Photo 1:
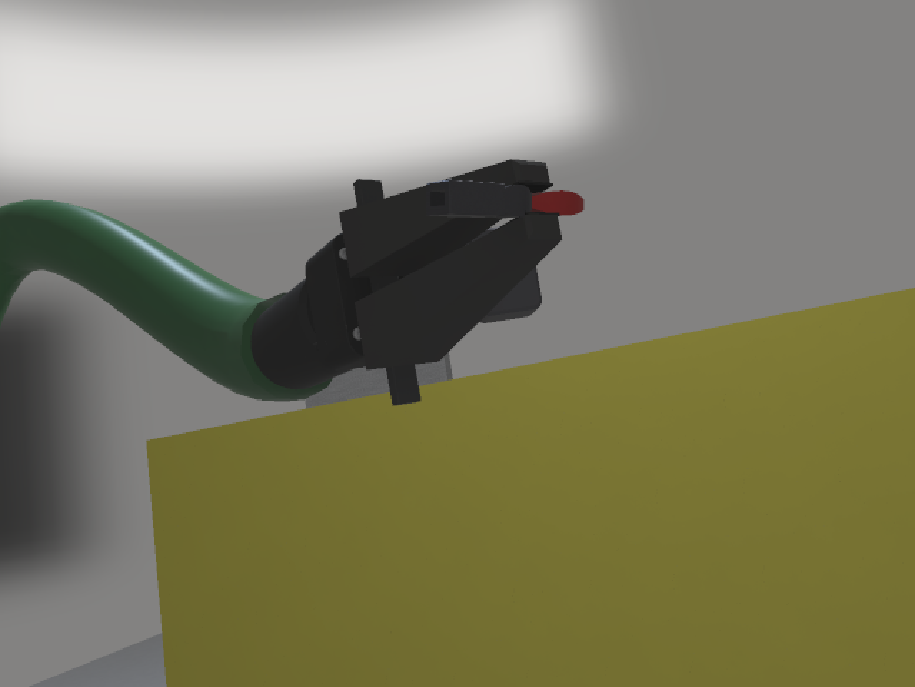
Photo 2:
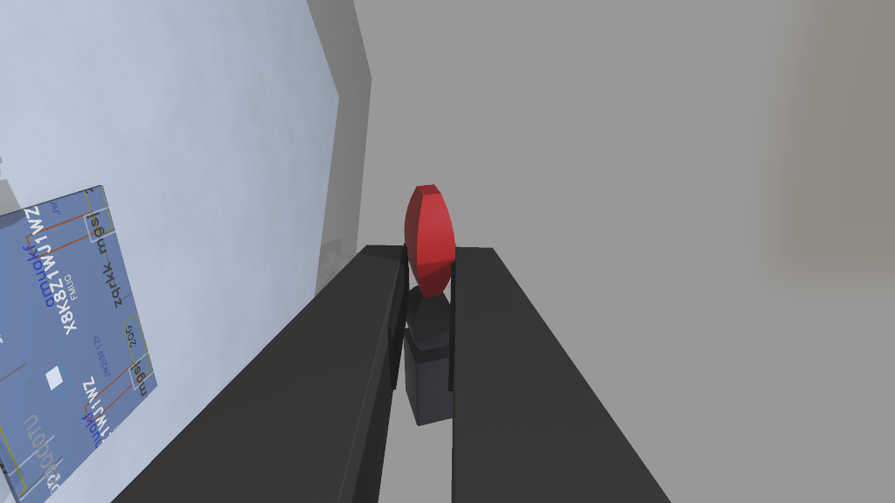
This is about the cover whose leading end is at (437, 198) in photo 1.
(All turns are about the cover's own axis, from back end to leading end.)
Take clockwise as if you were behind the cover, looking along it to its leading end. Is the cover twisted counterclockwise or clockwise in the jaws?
Counterclockwise

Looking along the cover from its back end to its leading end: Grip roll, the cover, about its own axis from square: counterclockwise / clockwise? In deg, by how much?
19 deg counterclockwise

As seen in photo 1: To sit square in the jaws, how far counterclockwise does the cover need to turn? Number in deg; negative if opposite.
19

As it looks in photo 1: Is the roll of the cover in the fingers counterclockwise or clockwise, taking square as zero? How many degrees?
19 deg clockwise
